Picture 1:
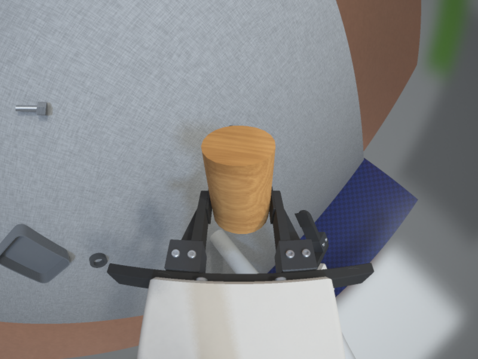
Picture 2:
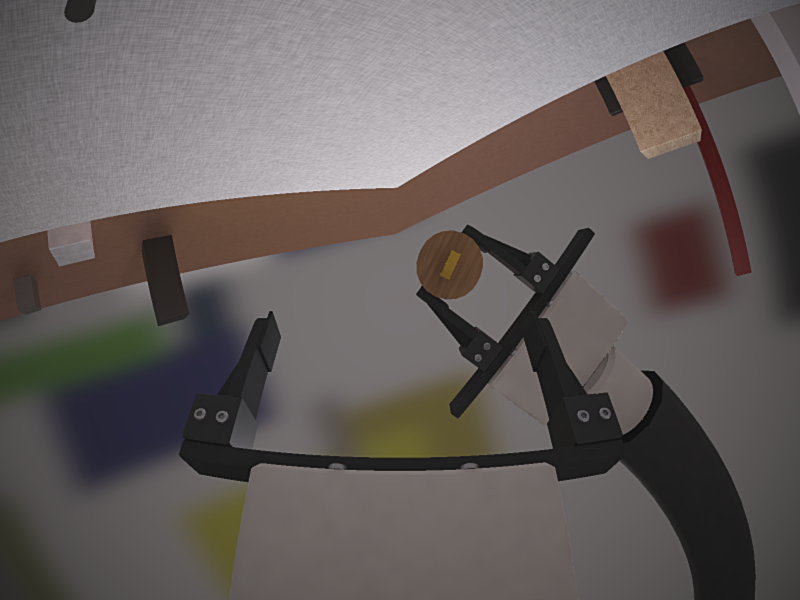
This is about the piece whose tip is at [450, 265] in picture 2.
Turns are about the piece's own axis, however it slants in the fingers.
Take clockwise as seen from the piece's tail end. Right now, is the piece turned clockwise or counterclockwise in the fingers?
Clockwise
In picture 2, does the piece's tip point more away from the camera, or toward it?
Toward
